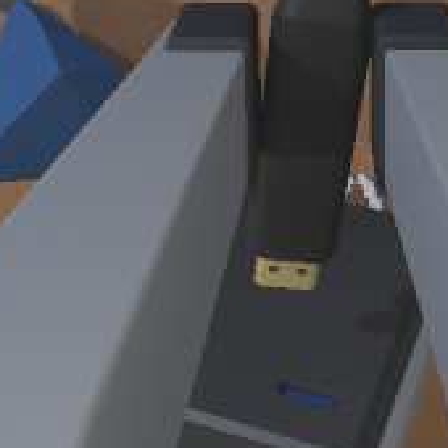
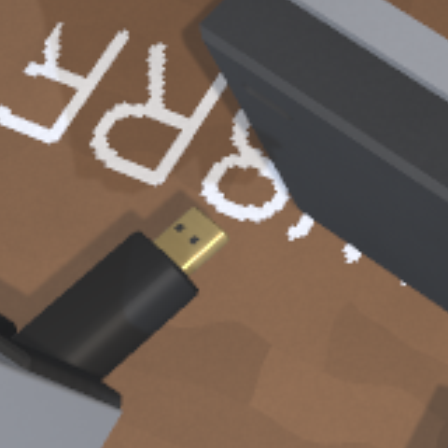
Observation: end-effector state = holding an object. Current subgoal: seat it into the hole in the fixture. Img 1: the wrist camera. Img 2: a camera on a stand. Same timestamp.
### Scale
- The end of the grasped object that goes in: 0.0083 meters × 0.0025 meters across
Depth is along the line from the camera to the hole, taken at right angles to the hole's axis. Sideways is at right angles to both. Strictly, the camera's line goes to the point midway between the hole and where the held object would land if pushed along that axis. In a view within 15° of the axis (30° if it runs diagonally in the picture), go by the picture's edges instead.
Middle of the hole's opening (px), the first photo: x=308, y=393
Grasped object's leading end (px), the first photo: x=285, y=282
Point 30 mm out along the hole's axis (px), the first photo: x=308, y=221
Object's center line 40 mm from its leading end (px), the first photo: x=321, y=35
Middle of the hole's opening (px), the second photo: x=267, y=101
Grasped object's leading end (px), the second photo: x=212, y=222
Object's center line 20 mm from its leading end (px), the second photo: x=85, y=333
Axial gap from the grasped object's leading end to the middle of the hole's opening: 15.9 mm
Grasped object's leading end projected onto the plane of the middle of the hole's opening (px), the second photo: x=298, y=130
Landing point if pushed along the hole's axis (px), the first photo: x=285, y=368
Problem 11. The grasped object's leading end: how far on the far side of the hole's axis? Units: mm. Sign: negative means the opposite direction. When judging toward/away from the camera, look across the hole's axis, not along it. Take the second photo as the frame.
0.4
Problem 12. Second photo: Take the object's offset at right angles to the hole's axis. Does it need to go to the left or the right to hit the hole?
left
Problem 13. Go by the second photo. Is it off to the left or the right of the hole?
right
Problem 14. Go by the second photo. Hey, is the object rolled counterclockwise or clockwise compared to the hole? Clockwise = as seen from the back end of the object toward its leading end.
Counterclockwise
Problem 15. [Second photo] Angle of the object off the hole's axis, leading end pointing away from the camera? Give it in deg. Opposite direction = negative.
-4
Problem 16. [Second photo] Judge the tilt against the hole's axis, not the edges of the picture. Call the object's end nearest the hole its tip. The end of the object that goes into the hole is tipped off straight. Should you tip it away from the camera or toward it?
away
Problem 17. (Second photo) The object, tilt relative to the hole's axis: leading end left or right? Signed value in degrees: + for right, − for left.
6
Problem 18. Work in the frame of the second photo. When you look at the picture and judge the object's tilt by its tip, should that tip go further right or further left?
The tip should go further left.
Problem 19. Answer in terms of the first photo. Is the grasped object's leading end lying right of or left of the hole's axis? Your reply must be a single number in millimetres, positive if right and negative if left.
-3.0
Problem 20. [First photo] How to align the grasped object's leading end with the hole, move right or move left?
Right
